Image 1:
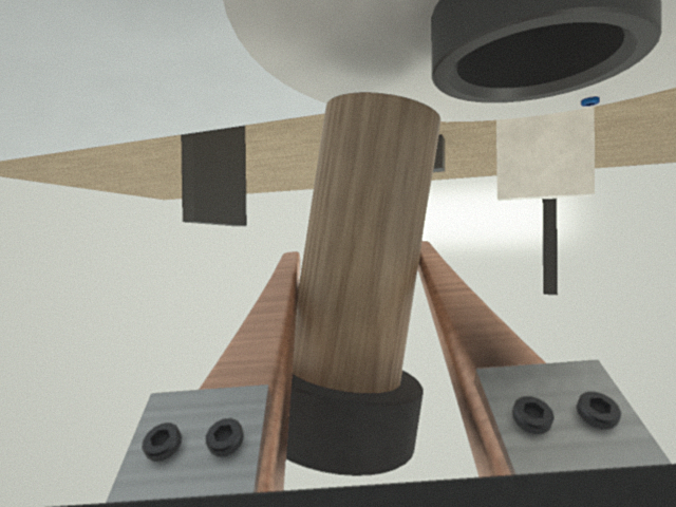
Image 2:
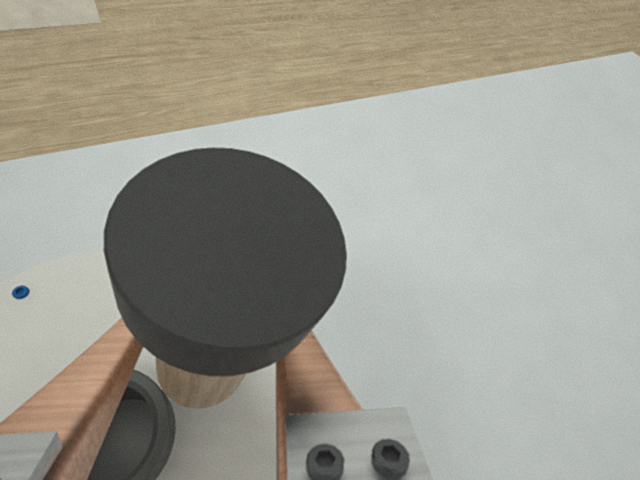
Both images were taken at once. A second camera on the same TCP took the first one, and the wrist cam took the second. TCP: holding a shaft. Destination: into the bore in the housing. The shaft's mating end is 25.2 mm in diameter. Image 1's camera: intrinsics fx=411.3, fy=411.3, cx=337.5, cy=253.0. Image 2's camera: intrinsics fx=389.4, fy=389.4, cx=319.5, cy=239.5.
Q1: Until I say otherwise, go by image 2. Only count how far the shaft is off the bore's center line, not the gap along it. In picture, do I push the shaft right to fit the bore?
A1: No
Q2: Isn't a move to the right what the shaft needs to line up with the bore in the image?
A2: No
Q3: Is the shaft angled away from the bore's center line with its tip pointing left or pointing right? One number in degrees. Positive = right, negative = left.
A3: -9
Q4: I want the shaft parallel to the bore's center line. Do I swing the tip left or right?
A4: right
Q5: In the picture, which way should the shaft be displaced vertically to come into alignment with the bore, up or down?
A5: Down
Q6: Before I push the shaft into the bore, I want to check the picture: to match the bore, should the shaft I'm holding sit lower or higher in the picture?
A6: lower
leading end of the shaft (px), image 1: (382, 115)
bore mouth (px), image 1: (534, 68)
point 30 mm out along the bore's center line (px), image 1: (535, 238)
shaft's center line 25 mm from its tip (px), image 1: (365, 228)
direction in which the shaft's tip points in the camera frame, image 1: [0.15, -0.99, -0.01]
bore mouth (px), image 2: (98, 434)
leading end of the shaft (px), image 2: (202, 362)
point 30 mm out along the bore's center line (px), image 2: (50, 416)
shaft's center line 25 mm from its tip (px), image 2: (210, 334)
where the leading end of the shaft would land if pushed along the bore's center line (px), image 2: (203, 364)
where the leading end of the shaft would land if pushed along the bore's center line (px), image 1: (382, 105)
